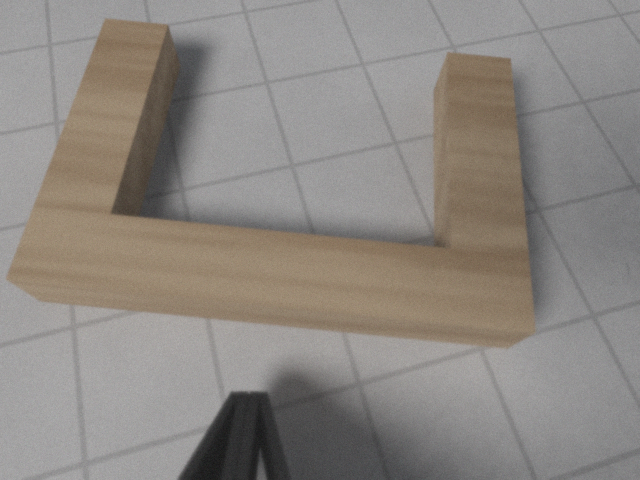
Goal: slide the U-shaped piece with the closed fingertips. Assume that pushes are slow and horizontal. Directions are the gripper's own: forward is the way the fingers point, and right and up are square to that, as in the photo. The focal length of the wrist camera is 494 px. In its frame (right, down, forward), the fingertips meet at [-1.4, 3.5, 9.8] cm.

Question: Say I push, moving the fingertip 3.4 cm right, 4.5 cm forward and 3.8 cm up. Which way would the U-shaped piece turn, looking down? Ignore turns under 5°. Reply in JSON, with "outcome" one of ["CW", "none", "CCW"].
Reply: {"outcome": "CCW"}
